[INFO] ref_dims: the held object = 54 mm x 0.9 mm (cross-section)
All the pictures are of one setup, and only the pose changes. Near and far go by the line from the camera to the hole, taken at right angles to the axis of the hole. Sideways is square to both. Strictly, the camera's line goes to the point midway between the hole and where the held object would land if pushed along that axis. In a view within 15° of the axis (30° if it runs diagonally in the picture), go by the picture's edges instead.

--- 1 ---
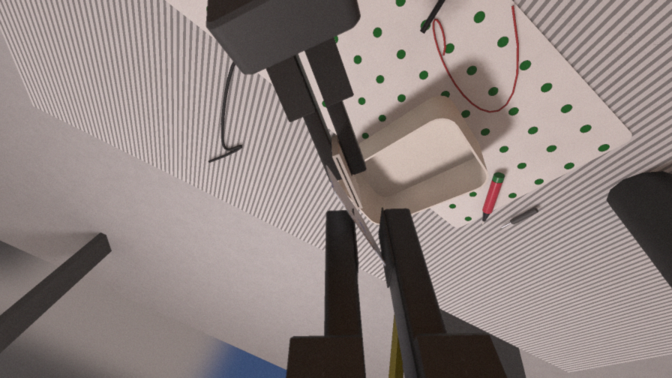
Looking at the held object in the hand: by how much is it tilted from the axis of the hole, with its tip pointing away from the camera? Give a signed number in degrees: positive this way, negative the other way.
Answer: 21
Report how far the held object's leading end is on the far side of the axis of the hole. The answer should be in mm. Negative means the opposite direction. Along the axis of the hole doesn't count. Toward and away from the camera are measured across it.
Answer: -2.5
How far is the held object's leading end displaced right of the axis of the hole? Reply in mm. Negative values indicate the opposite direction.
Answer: -3.6
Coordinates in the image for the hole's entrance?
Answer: (348, 183)
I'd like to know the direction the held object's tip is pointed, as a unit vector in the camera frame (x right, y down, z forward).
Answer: [-0.06, -0.23, 0.97]

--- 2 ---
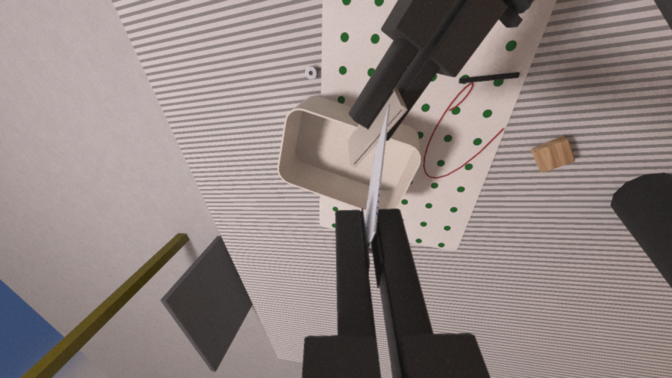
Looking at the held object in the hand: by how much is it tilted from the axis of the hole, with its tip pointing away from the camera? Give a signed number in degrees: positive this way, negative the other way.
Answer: -10
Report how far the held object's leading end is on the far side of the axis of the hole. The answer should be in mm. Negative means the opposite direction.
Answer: -7.5
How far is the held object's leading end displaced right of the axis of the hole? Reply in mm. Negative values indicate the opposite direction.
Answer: 3.3
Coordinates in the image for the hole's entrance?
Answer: (376, 139)
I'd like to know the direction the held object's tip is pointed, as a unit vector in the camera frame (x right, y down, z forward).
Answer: [0.19, -0.82, 0.54]

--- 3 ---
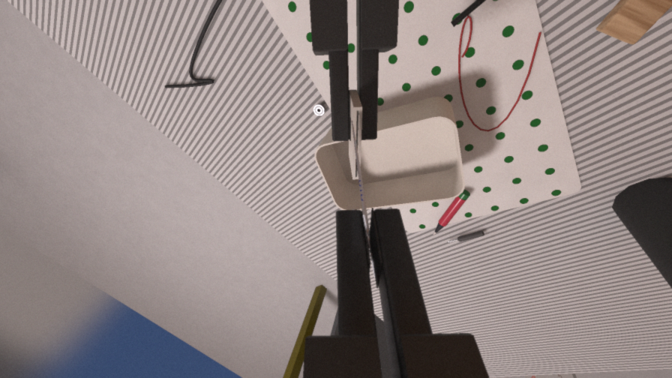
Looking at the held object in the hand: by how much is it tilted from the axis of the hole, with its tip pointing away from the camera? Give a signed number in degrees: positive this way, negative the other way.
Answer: -4
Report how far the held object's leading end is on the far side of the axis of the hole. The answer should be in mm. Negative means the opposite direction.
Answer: 3.7
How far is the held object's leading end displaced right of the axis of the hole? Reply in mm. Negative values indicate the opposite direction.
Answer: -0.8
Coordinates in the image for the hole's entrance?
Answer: (357, 146)
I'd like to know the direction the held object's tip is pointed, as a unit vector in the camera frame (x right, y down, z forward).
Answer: [0.00, -0.67, 0.74]

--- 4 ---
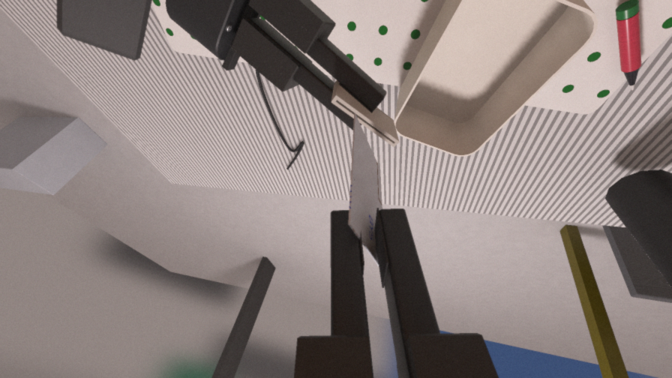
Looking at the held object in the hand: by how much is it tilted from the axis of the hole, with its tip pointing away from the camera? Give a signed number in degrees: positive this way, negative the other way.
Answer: -9
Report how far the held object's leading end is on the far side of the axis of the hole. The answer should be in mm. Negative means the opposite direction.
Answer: 11.0
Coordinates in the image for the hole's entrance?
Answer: (366, 122)
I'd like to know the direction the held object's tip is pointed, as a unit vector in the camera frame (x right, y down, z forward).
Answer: [0.09, -0.76, 0.65]

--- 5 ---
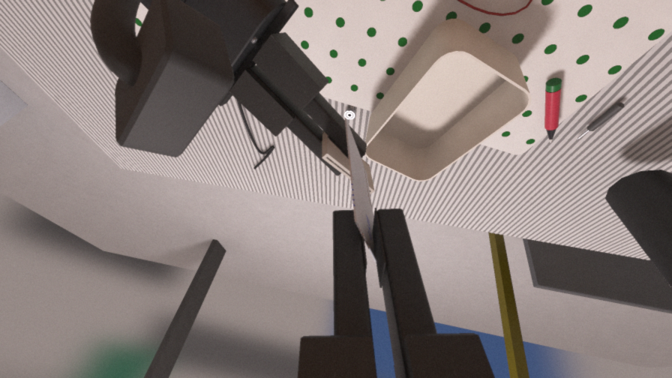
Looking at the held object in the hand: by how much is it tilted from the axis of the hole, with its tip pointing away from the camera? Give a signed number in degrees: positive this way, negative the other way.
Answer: -3
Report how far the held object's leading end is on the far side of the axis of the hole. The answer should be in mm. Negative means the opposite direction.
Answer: -33.3
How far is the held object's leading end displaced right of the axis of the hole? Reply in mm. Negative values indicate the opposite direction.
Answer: 8.0
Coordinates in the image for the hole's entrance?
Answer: (349, 175)
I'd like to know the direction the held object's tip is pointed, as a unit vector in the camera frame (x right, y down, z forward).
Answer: [-0.02, -0.72, 0.69]

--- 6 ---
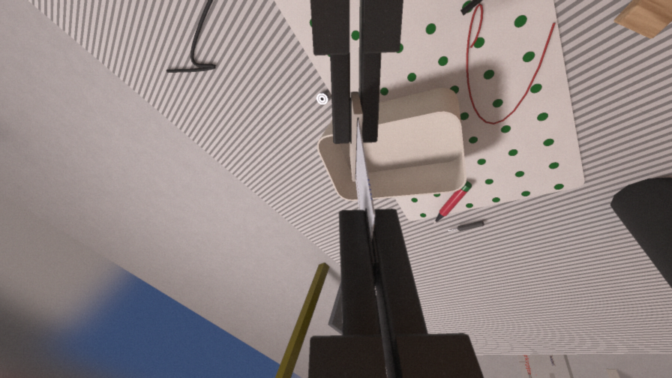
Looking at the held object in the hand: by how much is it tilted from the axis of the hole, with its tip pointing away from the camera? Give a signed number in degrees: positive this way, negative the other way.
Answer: 0
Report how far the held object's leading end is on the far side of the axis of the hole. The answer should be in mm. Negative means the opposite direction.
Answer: 0.0
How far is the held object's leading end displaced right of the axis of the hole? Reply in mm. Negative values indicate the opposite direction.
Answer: 0.0
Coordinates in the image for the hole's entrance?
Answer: (357, 151)
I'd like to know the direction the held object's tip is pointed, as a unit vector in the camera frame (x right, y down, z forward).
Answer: [0.00, -0.67, 0.74]

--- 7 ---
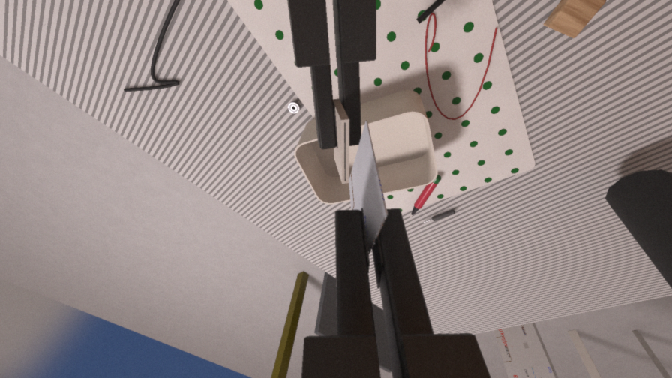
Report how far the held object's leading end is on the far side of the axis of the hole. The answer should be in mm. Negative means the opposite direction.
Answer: -5.2
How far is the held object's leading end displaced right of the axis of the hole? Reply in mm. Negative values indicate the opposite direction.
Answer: 8.8
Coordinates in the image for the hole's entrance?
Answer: (345, 154)
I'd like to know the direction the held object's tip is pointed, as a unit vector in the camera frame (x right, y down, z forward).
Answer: [0.00, -0.67, 0.74]

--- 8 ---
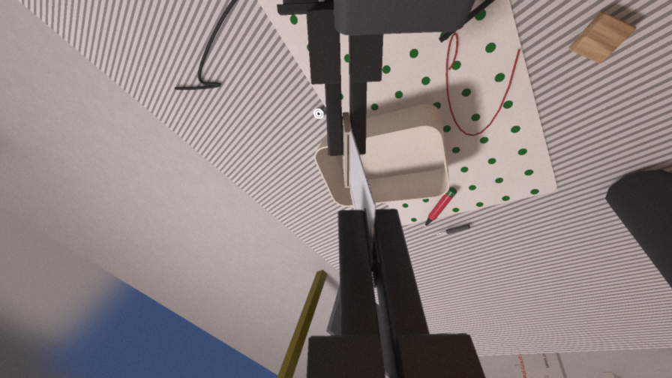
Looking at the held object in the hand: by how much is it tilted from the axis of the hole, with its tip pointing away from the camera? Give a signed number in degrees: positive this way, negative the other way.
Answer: 5
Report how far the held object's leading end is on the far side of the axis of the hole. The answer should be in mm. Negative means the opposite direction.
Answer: -18.6
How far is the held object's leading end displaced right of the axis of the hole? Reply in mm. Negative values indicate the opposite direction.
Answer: 1.9
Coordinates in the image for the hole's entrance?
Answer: (348, 162)
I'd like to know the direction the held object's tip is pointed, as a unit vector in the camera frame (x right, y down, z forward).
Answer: [-0.06, -0.57, 0.82]
